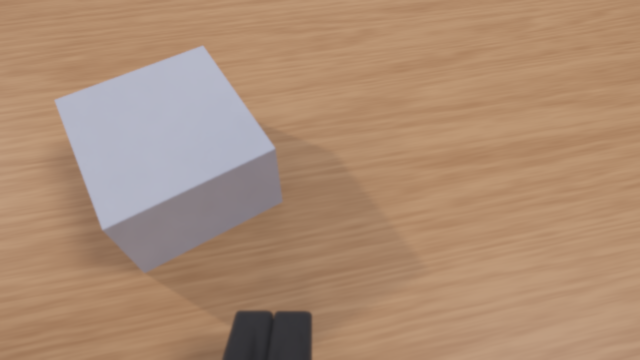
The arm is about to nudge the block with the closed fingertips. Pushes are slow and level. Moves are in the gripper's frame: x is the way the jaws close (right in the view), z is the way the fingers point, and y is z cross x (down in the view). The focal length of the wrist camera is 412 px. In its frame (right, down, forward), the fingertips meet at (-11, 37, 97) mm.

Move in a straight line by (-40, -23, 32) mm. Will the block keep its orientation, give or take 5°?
No.

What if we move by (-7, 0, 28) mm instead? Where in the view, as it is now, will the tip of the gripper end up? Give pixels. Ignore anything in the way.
(260, 271)
